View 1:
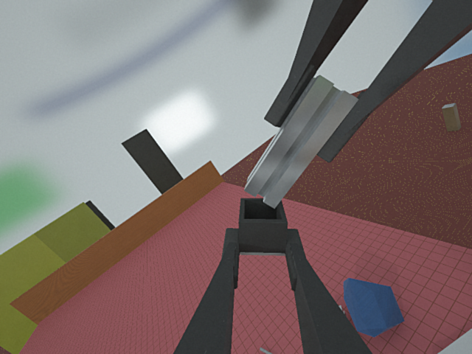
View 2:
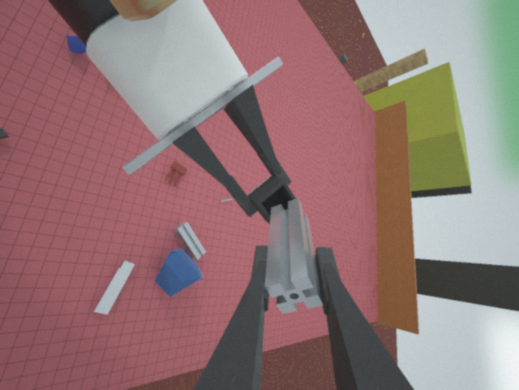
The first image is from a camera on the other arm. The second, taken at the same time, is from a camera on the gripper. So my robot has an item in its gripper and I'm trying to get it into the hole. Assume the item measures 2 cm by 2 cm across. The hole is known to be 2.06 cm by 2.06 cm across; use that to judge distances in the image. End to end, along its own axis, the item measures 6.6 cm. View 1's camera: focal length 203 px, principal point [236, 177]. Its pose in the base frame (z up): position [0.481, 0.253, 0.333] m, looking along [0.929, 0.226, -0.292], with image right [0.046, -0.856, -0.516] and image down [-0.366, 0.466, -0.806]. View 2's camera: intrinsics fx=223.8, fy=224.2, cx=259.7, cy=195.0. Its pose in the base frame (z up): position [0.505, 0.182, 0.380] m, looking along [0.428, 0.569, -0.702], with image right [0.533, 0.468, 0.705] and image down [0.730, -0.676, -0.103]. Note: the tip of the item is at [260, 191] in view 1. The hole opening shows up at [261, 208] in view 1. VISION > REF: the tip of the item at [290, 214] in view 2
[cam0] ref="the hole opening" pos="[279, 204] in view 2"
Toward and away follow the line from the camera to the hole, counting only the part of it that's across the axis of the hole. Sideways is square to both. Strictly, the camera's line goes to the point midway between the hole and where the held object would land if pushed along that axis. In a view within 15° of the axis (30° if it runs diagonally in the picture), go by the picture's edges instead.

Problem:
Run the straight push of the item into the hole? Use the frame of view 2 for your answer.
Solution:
Not yet. Swing the item's back end 28° toward the top of the picture and 14° to the far side, pivoting on its tip. Roll it 6° counterclockwise, as seen from its back end. Move the item 2.2 mm toward the top of the picture and 6.8 mm to the near side. Then slide it straight in.

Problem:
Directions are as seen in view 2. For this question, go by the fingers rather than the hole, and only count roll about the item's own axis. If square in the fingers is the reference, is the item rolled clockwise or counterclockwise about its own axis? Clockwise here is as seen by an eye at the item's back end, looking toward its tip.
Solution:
Counterclockwise
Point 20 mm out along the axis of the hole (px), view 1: [262, 177]
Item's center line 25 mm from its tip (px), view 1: [284, 158]
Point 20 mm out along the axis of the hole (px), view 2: [293, 212]
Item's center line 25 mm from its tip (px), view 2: [291, 237]
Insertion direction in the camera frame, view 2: [-0.36, -0.21, 0.91]
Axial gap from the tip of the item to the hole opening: 7.4 mm
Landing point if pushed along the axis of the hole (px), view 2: [285, 211]
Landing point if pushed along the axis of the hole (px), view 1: [260, 202]
